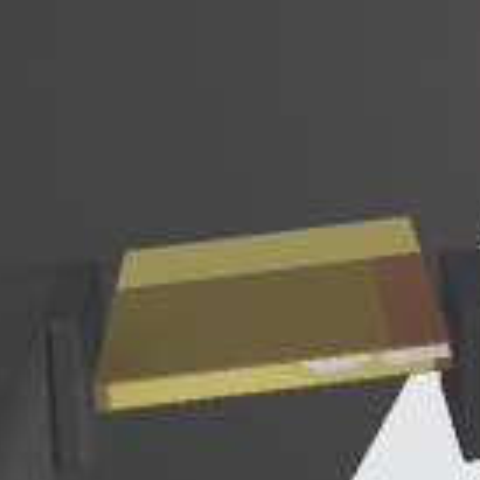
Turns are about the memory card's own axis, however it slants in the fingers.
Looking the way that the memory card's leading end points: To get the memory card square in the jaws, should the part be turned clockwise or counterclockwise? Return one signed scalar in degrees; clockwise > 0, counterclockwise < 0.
5.6

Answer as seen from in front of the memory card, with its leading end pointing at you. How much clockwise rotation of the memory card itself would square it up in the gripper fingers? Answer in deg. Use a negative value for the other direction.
-5.6

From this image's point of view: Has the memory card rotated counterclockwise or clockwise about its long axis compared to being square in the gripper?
counterclockwise
